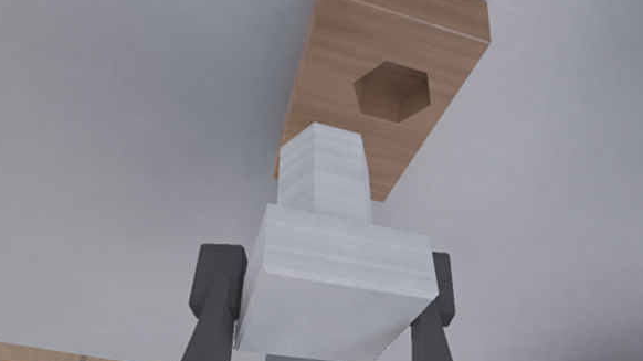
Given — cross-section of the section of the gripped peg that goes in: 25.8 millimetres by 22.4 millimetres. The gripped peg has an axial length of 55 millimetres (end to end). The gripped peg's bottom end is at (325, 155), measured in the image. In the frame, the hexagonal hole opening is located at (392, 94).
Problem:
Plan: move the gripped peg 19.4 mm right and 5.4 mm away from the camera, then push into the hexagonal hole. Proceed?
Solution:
No. Swing the gripped peg's back end 5° left and 9° away from the camera, pivoting on its tip. Twist it 3° counterclockwise, as seen from its back end. Then make that move, and push it straight in.
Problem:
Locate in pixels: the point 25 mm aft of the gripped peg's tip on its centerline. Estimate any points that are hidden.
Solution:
(326, 223)
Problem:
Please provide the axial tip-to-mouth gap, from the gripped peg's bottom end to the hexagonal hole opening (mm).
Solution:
30.1 mm
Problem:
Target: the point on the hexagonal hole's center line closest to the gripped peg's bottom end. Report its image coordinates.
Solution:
(391, 170)
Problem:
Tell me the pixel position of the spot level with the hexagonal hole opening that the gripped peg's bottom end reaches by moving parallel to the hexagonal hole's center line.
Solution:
(332, 77)
